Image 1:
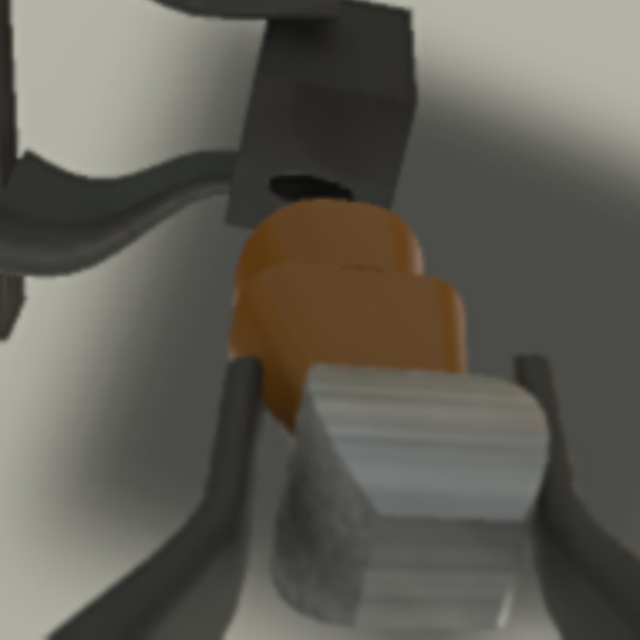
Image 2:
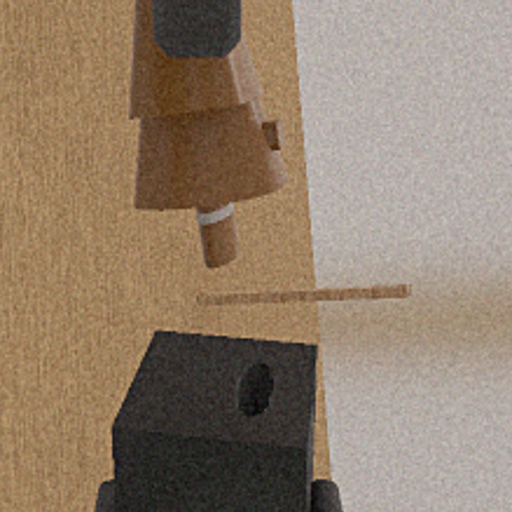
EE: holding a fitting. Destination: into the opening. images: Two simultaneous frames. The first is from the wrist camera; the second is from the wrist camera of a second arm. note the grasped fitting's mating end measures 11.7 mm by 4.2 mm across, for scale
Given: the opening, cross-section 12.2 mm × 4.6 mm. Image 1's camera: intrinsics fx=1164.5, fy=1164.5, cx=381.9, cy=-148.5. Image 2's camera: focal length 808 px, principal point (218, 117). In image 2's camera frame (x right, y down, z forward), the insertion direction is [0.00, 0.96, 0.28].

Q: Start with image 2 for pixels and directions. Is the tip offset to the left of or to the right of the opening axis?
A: Left
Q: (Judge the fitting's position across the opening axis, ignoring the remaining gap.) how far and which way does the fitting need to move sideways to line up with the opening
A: 4 mm right
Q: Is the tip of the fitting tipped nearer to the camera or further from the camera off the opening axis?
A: Nearer
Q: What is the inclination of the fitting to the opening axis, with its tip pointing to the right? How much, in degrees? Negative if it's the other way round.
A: 8.3
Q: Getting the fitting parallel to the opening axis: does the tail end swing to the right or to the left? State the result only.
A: Right
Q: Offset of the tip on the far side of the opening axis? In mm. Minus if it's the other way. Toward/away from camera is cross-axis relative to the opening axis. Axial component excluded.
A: 1
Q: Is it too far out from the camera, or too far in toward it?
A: Too far out from the camera, 1 mm.
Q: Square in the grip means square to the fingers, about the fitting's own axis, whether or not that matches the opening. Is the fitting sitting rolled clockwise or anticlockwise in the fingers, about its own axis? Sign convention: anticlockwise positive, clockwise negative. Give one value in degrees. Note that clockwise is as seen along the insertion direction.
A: -13.2
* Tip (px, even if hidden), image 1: (316, 244)
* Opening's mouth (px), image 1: (310, 192)
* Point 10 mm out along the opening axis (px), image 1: (306, 235)
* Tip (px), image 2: (222, 256)
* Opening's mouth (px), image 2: (255, 386)
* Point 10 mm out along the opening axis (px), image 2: (256, 319)
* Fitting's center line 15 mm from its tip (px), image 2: (205, 141)
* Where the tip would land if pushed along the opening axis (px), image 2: (222, 379)
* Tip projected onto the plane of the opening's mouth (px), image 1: (323, 164)
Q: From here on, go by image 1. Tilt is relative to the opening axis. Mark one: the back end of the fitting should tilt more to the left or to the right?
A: left
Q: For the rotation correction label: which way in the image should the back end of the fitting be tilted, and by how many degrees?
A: Left, 12.5°
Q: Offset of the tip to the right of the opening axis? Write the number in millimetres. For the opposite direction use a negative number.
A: 1
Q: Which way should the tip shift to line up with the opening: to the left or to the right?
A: Left
